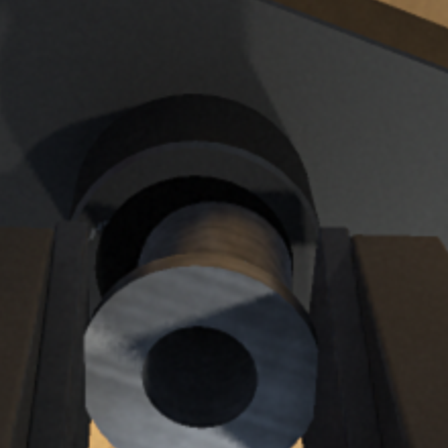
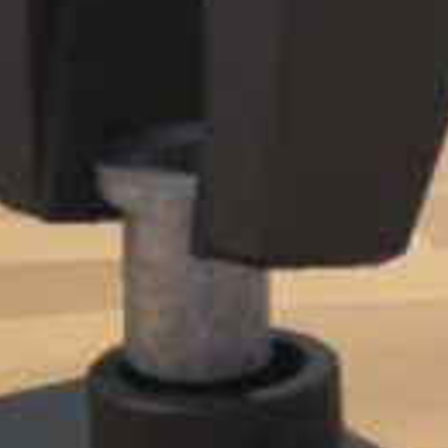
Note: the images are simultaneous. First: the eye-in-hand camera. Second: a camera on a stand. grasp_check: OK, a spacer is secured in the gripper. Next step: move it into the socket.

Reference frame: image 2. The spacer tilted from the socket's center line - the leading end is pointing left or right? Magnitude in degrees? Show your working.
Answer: Leading end at (197, 352)
10 mm back along its center line: (196, 235)
If it were straight, that would be at (189, 232)
The difference has a component of 7.1 px right
At about 12.94 px/mm, that's 7.1 / 12.94 = 0.5 mm
Its rear end leans asin(0.5 / 10) = 3° that way, so its leading end points left
Answer: 3 deg left
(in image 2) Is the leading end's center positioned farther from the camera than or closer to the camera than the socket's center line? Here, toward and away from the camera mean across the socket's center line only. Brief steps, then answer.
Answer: Image 2: leading end at (197, 352), socket at (211, 364)
Image 1: leading end at (215, 273), socket at (194, 269)
Let g be the gap along the axis, d the offset away from image 2's camera, and s the offset to the right in image 2
s ≈ -1.1 mm
In image 2 it looks 1.0 mm out along the axis: 0.94 g + 0.34 d = 1.0
In image 1 it looks 1.6 mm across the axis (right is positive): 0.67 d - 0.74 s = 1.6
Solving: g = 0.6 mm, d = 1.2 mm
Answer: Farther
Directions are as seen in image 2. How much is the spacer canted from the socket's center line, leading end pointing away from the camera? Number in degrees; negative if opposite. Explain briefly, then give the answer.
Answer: If it were straight, the spacer would be seen about 71° from end-on
It's seen about 67° from end-on
Its rear end leans 71 - 67 = 4° closer to the camera, so its leading end points farther from the camera
Answer: +4
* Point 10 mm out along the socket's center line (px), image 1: (196, 329)
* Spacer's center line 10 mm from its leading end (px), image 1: (206, 333)
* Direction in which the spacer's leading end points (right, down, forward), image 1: [0.06, -0.43, 0.90]
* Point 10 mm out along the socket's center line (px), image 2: (203, 243)
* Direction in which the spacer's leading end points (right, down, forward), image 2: [0.07, 0.92, 0.38]
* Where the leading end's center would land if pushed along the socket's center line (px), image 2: (198, 360)
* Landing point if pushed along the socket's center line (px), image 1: (215, 270)
